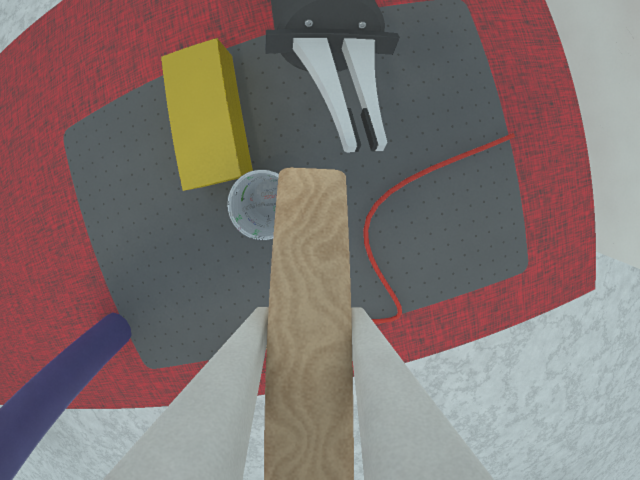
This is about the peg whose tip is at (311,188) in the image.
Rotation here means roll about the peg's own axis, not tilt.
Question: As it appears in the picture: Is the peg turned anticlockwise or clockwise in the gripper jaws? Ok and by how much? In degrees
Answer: Clockwise, 5°
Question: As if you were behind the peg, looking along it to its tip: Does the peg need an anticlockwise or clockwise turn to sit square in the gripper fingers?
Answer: Anticlockwise
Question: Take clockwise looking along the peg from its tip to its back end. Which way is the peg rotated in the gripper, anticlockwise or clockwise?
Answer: Anticlockwise
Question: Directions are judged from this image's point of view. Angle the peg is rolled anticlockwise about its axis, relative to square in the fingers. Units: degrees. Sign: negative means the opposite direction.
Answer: -5
